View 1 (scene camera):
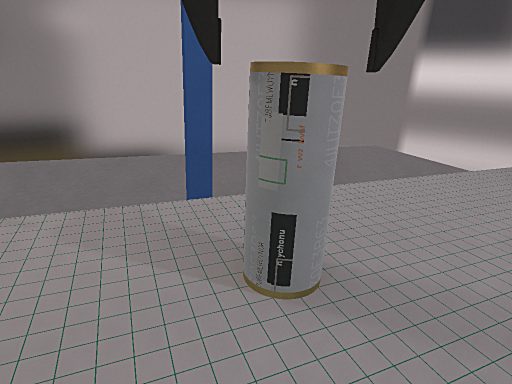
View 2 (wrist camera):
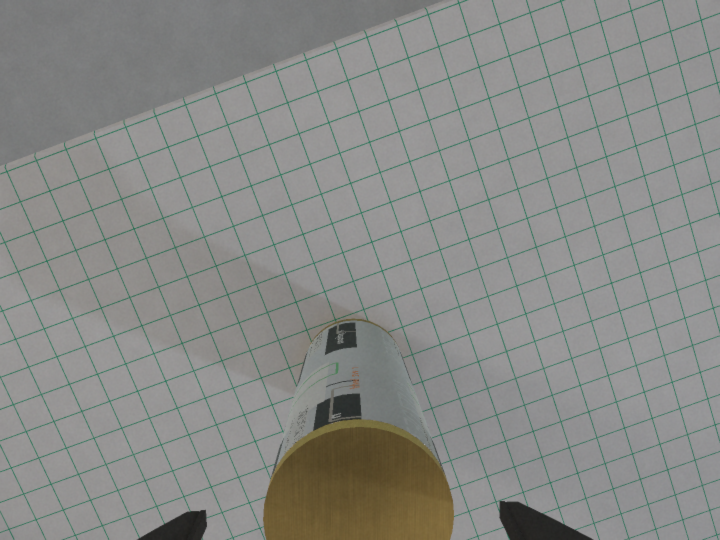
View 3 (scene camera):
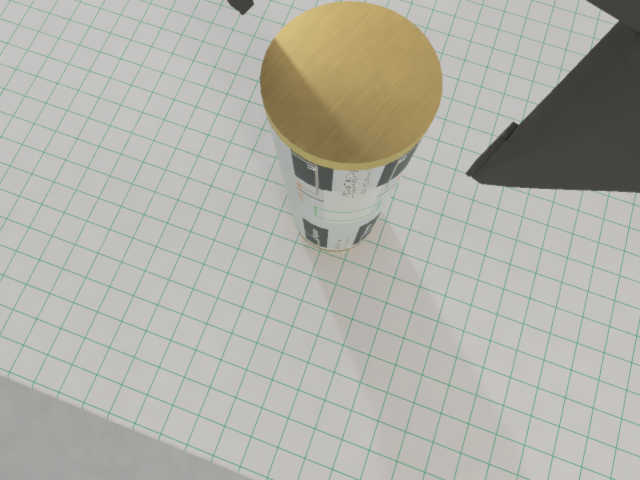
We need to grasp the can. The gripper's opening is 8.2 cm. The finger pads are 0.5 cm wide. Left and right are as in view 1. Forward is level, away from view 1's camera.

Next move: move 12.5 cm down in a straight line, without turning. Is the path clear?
No
